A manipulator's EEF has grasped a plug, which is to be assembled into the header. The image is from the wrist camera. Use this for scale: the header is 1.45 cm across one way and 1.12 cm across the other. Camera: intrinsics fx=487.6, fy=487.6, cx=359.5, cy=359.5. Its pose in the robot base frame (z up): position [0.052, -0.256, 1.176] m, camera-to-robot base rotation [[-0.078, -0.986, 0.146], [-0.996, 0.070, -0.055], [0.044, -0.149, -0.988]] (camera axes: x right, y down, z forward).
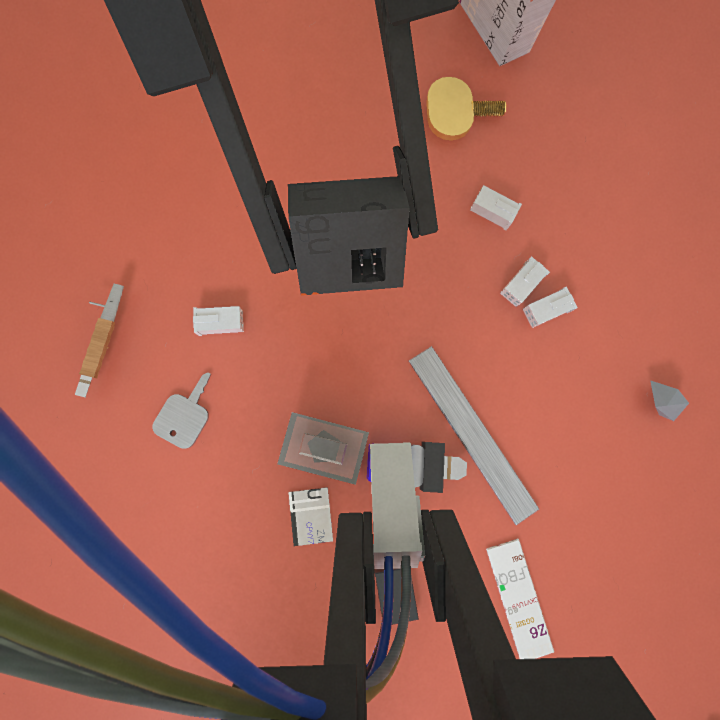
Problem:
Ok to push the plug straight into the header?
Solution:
Not yet. Tilt the plug's rear end 4.2° right, pivoting on its leading end. Shift the plug 2.3 mm right and 15.9 mm closer to the camera. Then guide it straight in.
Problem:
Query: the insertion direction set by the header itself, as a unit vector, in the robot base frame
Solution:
[0.88, 0.01, -0.47]
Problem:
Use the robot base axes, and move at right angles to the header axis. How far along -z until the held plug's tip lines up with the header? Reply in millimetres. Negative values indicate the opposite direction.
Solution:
-14.2
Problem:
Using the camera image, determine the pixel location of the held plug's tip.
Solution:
(389,454)
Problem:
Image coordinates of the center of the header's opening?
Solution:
(368,266)
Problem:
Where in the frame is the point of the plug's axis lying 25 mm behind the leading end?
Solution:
(395,545)
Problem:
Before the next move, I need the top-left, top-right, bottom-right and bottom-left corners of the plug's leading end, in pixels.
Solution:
(370,443), (410,441), (407,464), (370,465)
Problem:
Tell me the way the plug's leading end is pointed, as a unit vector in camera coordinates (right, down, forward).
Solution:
[-0.02, -0.81, 0.59]
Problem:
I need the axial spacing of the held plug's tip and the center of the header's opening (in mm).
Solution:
59.3 mm
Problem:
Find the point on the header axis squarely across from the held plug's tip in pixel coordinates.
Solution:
(394,426)
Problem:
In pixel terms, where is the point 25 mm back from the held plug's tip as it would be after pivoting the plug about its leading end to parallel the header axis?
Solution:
(403,545)
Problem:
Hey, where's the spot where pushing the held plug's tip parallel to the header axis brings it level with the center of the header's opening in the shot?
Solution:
(367,300)
